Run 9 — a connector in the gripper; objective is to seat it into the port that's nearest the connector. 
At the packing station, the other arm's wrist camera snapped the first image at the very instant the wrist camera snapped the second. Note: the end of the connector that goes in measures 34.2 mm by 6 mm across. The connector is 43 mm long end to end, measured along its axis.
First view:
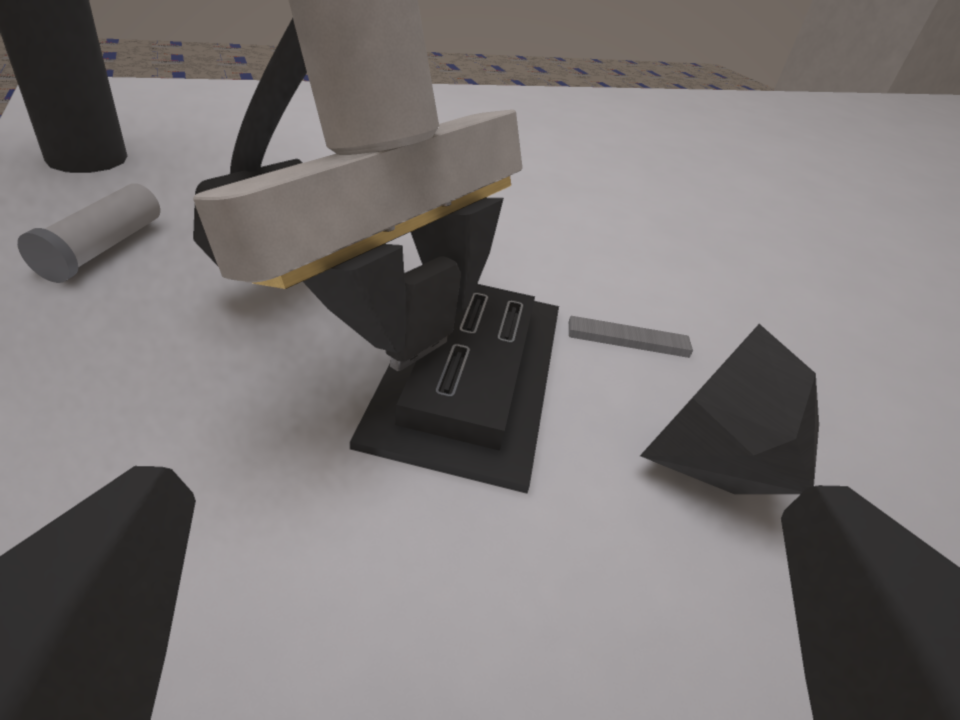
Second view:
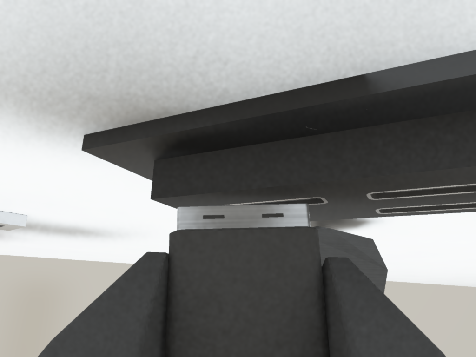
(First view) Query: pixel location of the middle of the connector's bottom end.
[419, 353]
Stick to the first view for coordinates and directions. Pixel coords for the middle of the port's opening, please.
[453, 368]
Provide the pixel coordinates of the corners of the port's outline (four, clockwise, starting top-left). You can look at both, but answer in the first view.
[455, 345], [468, 348], [451, 395], [437, 391]
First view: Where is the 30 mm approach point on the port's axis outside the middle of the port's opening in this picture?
[460, 316]
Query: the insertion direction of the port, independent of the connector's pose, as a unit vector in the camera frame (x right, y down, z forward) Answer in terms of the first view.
[-0.13, 0.76, 0.63]
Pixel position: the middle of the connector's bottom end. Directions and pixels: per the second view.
[242, 207]
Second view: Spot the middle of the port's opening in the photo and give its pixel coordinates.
[266, 204]
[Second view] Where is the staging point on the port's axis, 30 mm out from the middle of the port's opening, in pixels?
[265, 308]
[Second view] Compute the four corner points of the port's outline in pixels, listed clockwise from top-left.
[212, 206], [320, 197], [325, 202], [222, 210]
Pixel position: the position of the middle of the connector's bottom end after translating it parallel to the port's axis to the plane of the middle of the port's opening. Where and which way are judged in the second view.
[243, 191]
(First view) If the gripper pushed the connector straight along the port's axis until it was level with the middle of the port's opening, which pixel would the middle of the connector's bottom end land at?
[418, 360]
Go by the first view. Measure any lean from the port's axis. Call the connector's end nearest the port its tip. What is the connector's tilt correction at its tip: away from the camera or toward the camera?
The tip needs 3° away from the camera.
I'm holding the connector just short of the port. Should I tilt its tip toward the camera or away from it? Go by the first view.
Away from the camera.
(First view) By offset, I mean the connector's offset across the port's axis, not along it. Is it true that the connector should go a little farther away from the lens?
No
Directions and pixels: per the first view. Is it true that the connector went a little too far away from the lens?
Yes
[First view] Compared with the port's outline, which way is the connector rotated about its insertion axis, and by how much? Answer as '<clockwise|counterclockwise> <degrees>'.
clockwise 25
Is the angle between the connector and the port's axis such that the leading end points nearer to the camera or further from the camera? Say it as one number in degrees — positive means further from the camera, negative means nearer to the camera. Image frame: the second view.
1
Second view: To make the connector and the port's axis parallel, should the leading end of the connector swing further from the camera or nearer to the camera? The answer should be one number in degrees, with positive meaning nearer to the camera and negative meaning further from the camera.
1
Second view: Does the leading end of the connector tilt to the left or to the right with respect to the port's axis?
Left
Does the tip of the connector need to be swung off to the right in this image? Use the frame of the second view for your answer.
Yes.
